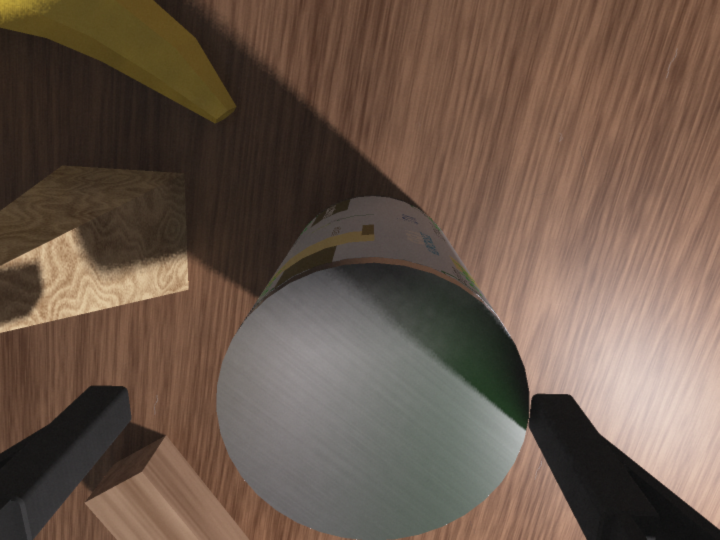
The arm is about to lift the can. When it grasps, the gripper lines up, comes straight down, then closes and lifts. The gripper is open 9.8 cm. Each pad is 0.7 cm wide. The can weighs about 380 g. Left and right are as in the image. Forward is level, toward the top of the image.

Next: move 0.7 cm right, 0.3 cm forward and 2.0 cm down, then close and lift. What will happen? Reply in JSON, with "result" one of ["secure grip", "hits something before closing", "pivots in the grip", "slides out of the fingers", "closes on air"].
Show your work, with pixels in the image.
Open fingertips: (187, 356) and (535, 362)
Their height above the table: 8.6 cm
Way in: clear.
The fingers overlap it by 2.4 cm from their tips.
Width at the pads: 7.4 cm
Once gripped, the pads press on it head-on.
Weight: about 380 g
Center of mass: (372, 324), 0.2 cm horizontally from the middle of where it's gripped
The pads can hold that.
Answer: {"result": "secure grip"}

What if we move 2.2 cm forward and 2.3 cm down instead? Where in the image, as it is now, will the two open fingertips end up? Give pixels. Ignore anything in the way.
(158, 290) and (511, 295)

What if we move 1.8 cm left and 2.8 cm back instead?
(77, 497) and (449, 506)

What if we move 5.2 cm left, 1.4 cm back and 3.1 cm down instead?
(17, 389) and (327, 395)

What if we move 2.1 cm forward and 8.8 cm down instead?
(224, 241) and (468, 244)

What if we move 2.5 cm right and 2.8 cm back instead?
(238, 500) and (617, 509)

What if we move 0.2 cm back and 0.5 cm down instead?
(140, 401) and (522, 409)
